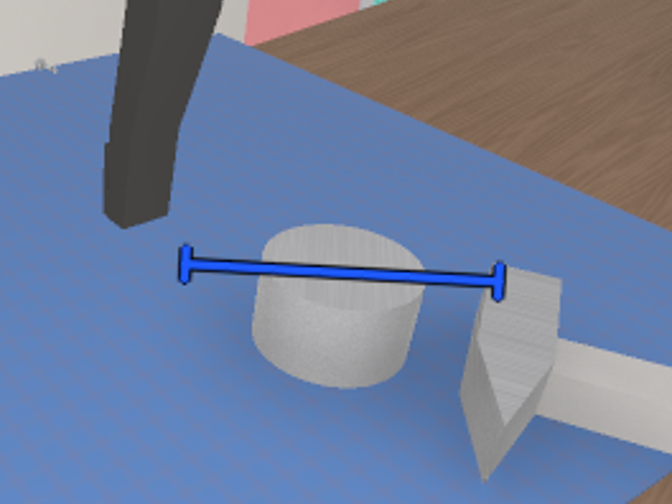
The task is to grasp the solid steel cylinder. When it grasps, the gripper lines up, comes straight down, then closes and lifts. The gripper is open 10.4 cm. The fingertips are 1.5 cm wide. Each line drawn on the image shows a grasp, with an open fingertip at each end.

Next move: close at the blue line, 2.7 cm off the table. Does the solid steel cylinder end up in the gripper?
Yes
